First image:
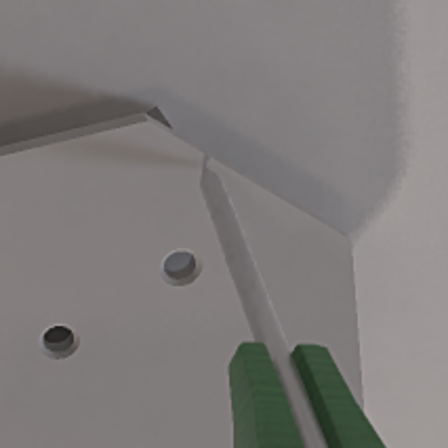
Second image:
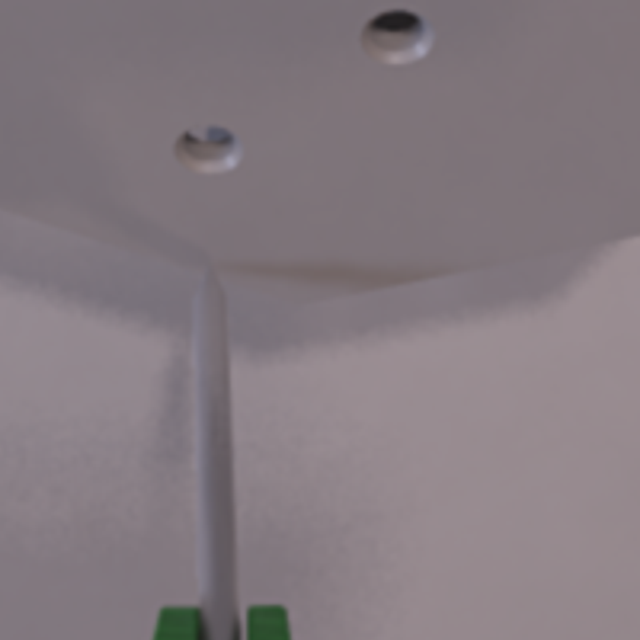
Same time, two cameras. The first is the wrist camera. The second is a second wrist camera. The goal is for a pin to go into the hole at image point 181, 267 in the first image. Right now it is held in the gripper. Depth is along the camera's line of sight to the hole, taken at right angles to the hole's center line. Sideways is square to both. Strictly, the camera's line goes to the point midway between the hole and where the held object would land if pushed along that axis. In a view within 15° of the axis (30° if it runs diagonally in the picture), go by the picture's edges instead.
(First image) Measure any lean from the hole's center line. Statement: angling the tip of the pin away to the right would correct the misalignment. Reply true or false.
false
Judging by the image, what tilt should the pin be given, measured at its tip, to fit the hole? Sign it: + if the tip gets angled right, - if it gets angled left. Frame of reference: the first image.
-8°
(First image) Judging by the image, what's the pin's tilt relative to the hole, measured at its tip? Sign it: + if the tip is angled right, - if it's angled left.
8°
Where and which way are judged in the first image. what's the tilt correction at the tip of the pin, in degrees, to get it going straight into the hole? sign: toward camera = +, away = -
-6°
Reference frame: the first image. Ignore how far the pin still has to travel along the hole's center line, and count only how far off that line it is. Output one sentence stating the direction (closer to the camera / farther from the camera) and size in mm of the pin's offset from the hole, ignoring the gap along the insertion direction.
The pin is 12 mm closer to the camera.
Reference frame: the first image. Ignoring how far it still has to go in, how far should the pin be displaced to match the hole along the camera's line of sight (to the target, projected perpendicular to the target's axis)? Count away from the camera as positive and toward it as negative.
+12 mm
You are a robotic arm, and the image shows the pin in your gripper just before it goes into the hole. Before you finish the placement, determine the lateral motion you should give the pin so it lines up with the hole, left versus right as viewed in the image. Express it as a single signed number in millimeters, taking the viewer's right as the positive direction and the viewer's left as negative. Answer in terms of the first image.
-10 mm
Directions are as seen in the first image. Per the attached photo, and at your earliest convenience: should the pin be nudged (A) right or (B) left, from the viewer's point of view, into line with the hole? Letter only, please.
B
